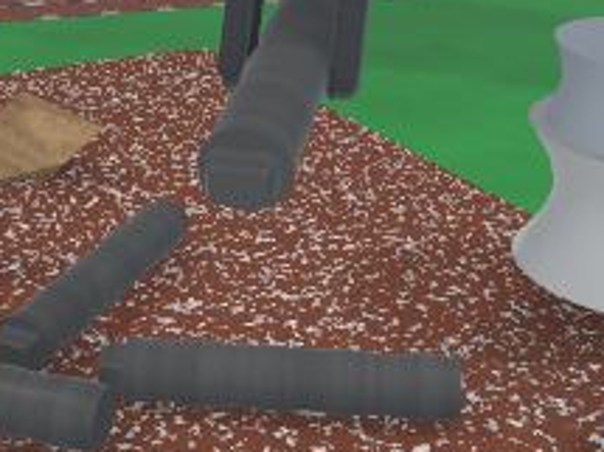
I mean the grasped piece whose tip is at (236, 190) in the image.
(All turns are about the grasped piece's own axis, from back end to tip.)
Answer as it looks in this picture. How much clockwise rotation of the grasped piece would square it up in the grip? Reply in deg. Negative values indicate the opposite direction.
0
